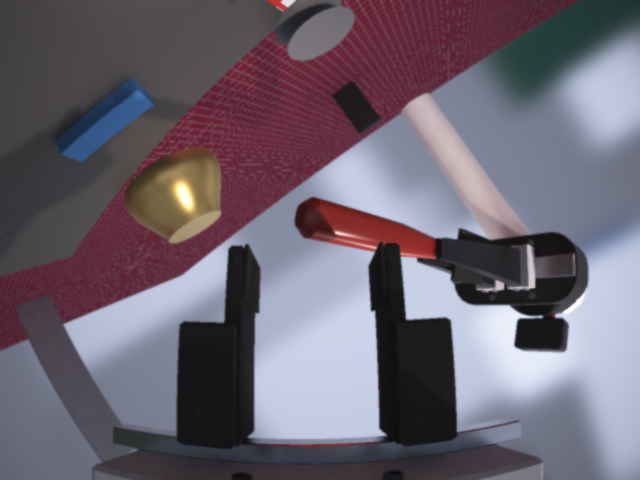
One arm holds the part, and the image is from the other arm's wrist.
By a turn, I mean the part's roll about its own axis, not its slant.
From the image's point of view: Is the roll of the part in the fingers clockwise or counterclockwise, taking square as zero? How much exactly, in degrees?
clockwise, 12°
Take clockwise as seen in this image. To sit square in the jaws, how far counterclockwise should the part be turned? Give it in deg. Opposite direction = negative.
+12
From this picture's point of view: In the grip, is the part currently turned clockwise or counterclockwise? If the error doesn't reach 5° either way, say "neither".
clockwise
